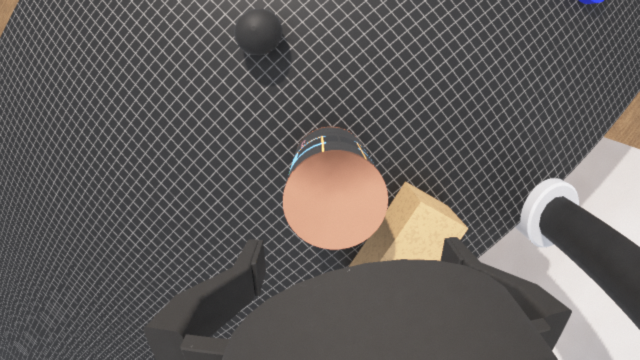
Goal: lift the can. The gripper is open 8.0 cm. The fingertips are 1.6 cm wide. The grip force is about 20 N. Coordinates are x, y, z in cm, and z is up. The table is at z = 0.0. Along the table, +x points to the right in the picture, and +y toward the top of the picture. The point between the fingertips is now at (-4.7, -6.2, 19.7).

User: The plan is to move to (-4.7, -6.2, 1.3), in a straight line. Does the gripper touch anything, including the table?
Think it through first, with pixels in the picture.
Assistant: Path of the gripper's tip: (355, 256) to (335, 155)
Height above the table: 19.7 cm to 1.3 cm
After 8.8 cm, a finger hits the can at (283, 198).
Answer: Yes.

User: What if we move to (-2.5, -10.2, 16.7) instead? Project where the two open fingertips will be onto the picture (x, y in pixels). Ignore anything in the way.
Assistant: (317, 287) and (448, 282)

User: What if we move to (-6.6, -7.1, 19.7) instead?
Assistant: (225, 270) and (399, 271)

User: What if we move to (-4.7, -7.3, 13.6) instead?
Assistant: (280, 220) and (407, 219)

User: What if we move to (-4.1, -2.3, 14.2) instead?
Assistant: (287, 143) and (427, 144)

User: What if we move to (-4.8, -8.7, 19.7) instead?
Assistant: (267, 300) and (430, 296)

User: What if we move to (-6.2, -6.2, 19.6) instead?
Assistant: (233, 253) and (410, 253)

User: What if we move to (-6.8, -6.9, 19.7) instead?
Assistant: (221, 267) and (395, 268)

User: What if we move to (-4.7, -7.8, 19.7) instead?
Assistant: (267, 284) and (435, 280)
